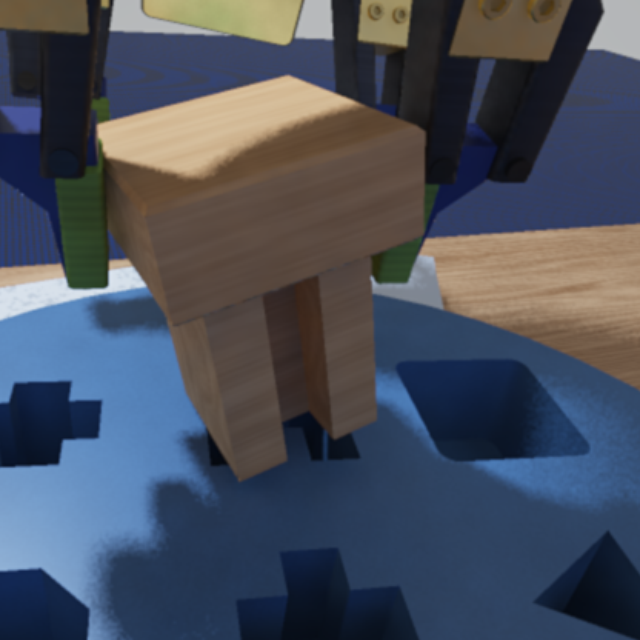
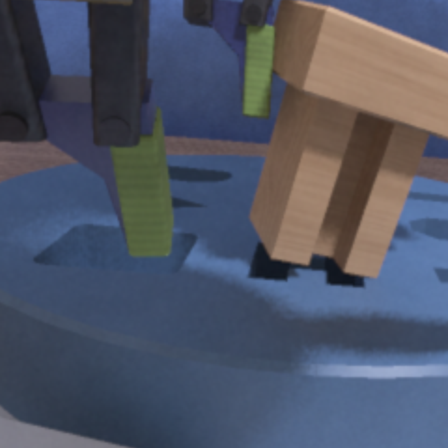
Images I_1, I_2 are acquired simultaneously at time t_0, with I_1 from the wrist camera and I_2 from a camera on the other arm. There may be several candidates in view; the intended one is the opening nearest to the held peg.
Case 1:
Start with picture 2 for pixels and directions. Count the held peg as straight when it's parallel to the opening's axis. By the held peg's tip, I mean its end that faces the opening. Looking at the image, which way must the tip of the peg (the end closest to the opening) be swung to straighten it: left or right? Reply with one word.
right

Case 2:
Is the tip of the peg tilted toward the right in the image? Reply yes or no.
no

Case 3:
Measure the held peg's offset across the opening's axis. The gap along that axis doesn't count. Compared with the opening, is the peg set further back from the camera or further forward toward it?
Further back

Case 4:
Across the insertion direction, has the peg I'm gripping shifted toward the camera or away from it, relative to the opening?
It has shifted away from the camera.

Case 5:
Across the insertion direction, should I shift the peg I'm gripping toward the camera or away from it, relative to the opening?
I should shift it toward the camera.
